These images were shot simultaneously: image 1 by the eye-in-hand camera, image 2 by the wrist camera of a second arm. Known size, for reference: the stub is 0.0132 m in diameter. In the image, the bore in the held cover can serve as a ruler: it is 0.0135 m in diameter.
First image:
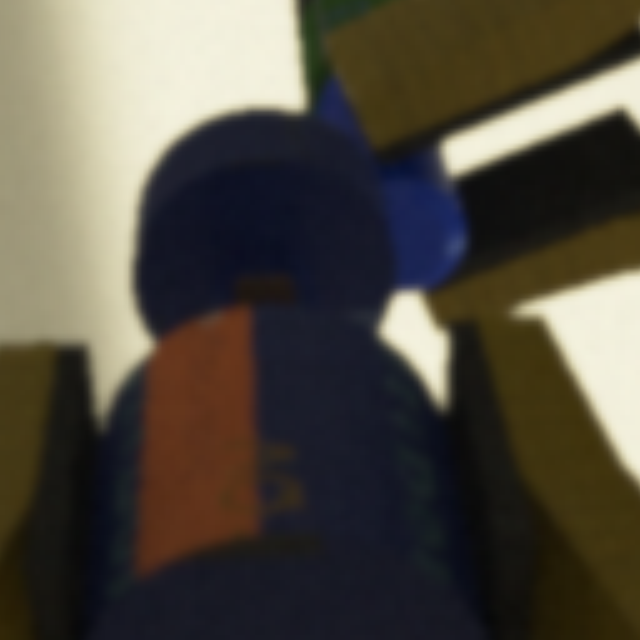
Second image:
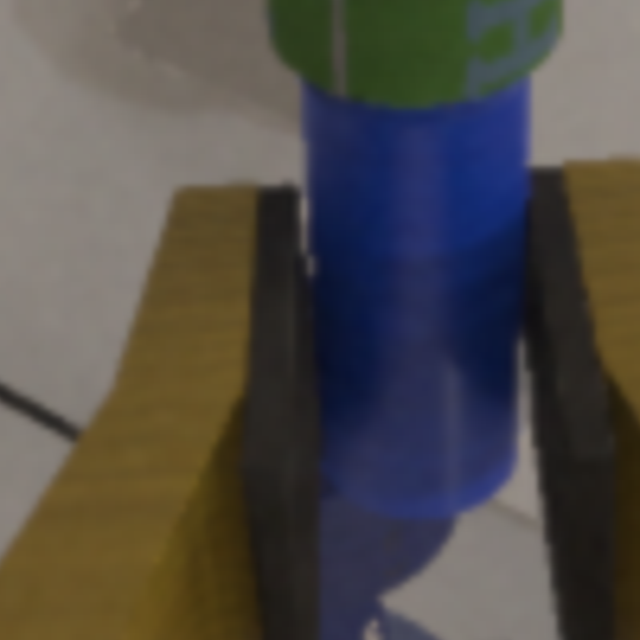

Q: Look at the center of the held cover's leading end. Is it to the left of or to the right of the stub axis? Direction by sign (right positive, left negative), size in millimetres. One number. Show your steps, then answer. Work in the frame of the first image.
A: Leading end at [260, 223], stub at [401, 248]
Gap along the axis ≈ 2.1 mm
Pushed straight on, it lands at [260, 212]
Its miss has a component of 135.7 px left
Scale that way ≈ 10.14 px/mm
Offset = 135.7 / 10.14 = 13.4 mm
Answer: -13.4
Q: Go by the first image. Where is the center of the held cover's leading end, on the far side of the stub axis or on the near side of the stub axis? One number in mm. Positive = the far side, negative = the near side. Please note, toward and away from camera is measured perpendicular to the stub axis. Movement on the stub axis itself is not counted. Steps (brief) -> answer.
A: The first image: leading end at [260, 223], stub at [401, 248]
The second image: leading end at [292, 377], stub at [419, 468]
Let g be the gap along the axis, d the offset away from the first image's camera, and s the offset to the right in the first image
s ≈ -13.4 mm
In the first image it looks -5.2 mm out along the axis: 0.49 g + 0.87 d + 0.07 s = -5.2
In the second image it looks -6.6 mm out along the axis: 0.71 g - 0.16 d + 0.68 s = -6.6
Solving: g = 2.2 mm, d = -6.1 mm
Answer: -6.1
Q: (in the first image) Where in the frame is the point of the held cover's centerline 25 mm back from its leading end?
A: [267, 361]
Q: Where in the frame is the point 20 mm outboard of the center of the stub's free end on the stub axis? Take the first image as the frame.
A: [421, 355]
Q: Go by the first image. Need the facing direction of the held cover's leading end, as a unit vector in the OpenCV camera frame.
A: [0.01, -0.64, 0.77]
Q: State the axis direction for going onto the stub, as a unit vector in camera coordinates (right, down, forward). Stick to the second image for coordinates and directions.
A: [-0.04, -0.74, -0.67]
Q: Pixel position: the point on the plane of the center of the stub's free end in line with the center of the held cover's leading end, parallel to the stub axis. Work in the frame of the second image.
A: [291, 355]
